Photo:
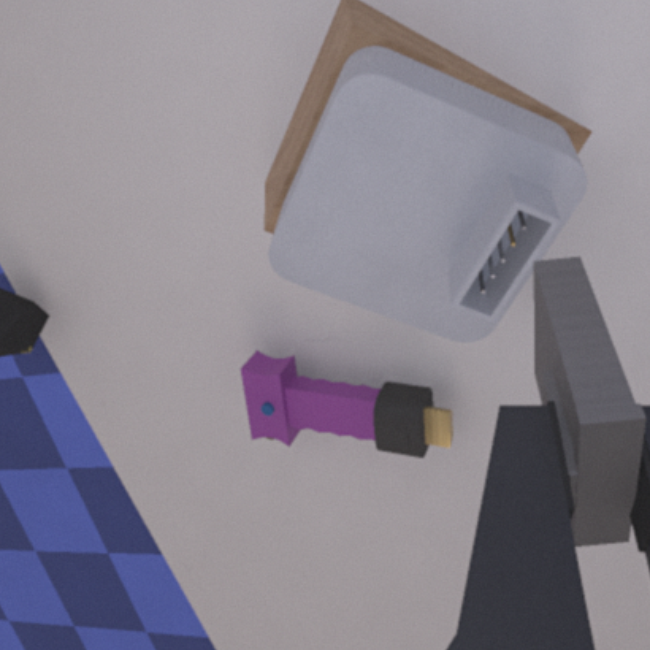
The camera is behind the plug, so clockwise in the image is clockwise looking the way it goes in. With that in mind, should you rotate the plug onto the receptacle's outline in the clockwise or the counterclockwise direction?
Rotate it in the clockwise direction.
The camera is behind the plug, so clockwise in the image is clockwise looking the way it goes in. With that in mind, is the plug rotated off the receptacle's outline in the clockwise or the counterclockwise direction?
It's rotated off in the counterclockwise direction.
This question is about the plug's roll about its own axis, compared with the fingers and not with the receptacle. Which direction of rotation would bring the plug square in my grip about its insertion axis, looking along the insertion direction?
Clockwise
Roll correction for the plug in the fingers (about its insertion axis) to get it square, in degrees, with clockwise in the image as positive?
6°
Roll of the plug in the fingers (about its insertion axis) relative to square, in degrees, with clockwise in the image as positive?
-6°
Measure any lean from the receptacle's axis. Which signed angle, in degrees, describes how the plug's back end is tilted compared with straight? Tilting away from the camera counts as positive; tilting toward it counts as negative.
+6°
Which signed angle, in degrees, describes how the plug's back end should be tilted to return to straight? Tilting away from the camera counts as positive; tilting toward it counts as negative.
-6°
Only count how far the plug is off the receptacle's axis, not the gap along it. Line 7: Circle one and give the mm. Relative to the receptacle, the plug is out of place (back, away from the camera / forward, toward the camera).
Forward, toward the camera, 8 mm
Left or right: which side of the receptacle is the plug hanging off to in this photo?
right
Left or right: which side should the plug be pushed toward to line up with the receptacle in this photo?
left
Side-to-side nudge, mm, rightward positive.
-6 mm
